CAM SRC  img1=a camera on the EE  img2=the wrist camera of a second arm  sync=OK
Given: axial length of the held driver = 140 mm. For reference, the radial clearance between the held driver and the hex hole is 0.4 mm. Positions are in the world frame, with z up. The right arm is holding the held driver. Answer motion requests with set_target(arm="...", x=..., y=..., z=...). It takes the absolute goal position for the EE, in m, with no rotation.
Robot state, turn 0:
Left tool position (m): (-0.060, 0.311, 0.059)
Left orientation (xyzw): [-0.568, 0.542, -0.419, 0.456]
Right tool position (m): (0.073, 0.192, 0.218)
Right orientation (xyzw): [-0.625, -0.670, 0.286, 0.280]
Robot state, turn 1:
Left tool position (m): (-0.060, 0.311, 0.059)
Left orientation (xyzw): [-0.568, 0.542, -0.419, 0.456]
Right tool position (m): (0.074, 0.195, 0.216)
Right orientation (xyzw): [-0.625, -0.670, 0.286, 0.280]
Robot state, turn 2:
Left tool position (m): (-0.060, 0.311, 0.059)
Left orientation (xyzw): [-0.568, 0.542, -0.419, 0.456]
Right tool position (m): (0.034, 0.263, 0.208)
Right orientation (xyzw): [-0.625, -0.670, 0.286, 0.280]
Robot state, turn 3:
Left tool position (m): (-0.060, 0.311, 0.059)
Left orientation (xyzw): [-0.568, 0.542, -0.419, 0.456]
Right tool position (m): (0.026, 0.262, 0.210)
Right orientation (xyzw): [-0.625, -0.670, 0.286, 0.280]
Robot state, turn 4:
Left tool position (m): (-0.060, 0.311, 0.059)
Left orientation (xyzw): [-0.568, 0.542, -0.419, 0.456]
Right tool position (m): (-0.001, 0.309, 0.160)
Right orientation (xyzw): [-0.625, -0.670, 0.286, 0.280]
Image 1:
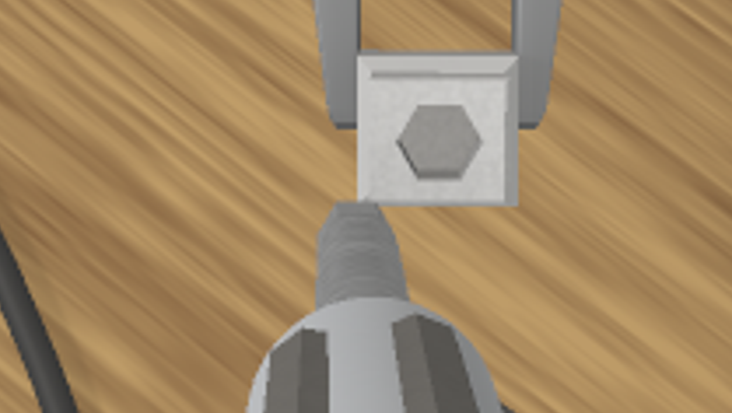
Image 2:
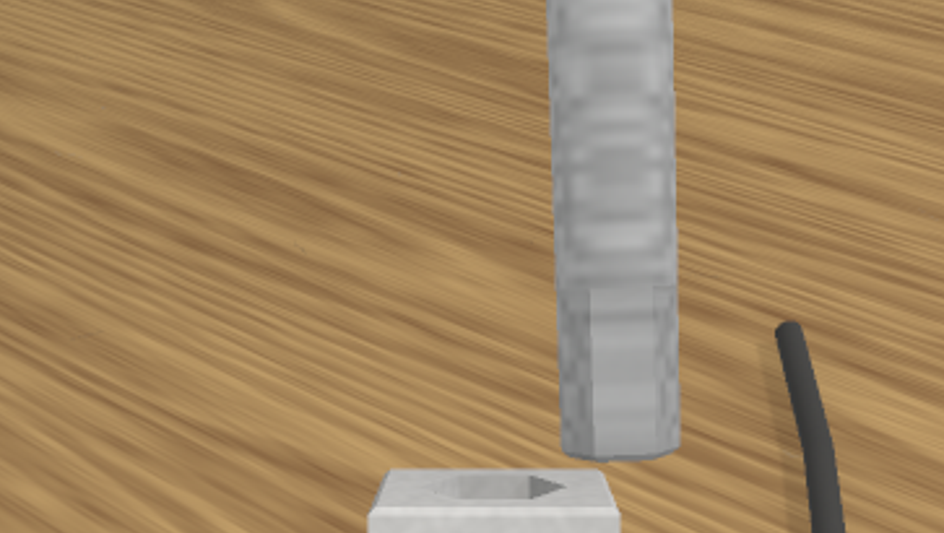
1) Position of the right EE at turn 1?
(0.074, 0.195, 0.216)
